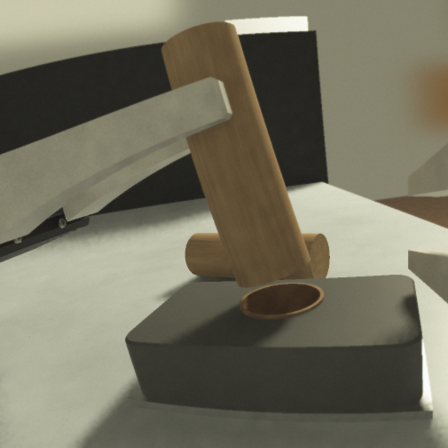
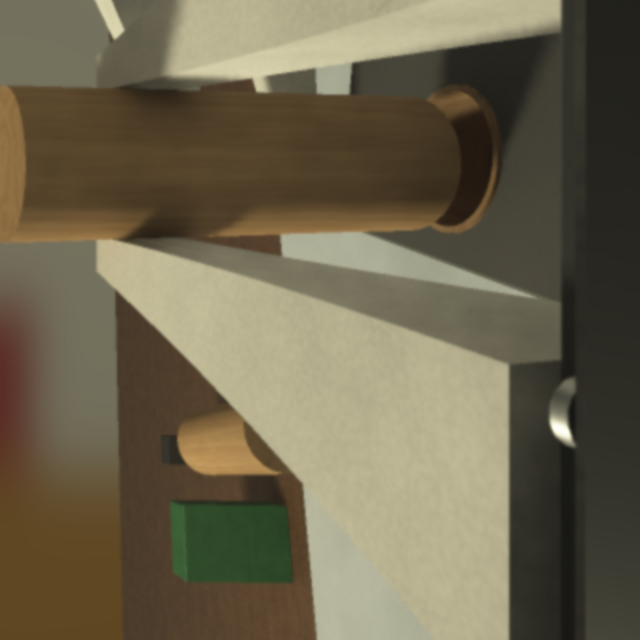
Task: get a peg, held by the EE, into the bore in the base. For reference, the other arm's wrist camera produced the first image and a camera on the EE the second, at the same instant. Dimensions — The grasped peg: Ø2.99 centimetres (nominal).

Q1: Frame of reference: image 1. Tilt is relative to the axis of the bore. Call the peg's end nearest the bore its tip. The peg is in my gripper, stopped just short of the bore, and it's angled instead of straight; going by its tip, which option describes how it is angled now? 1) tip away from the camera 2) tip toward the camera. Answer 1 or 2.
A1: 2
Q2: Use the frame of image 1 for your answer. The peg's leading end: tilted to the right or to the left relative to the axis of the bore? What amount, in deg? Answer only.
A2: Right, 12.3°
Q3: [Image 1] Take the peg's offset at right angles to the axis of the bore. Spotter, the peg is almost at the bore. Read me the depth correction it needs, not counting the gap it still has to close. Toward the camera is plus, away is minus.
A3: +2 mm
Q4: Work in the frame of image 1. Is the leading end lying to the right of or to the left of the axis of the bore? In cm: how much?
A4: Left, 0.1 cm
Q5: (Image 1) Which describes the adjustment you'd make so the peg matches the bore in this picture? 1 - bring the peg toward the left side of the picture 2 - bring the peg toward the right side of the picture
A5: 2
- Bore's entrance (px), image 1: [281, 297]
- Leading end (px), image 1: [274, 271]
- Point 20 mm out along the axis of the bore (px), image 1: [274, 248]
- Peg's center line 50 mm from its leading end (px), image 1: [230, 146]
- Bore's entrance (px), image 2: [447, 158]
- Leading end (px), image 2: [405, 163]
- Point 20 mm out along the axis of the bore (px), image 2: [361, 155]
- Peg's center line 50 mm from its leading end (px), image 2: [206, 163]
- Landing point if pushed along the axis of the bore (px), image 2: [451, 165]
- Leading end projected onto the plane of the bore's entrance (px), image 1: [277, 296]
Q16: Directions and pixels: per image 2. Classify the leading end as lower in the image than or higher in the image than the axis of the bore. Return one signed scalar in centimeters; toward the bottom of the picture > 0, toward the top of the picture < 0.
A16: +0.1
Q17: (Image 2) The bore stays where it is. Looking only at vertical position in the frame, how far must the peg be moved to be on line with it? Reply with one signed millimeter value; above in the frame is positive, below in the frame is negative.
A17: +1 mm
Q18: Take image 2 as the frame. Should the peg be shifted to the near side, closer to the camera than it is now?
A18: No
